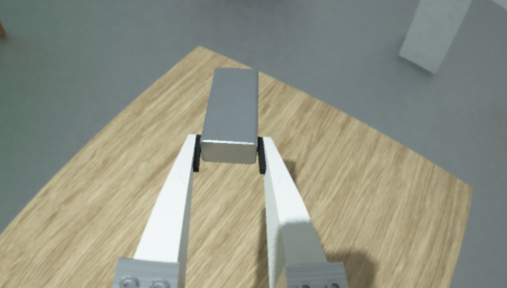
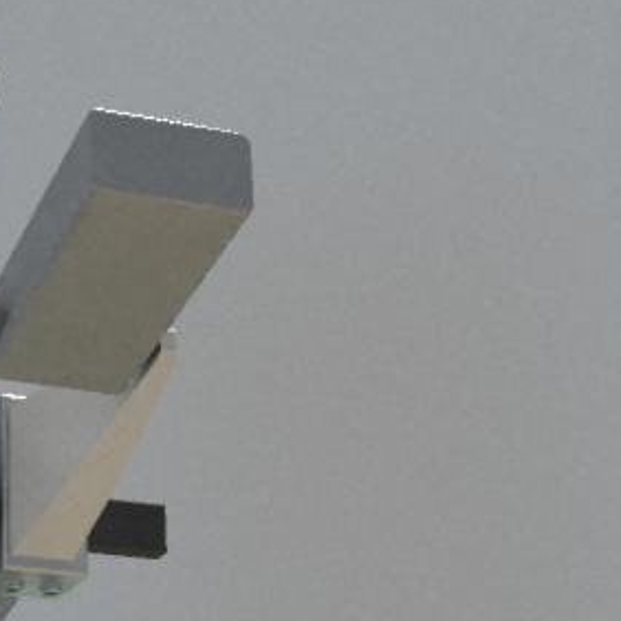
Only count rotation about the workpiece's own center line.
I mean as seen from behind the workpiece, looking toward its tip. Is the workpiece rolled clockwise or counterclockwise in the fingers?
counterclockwise
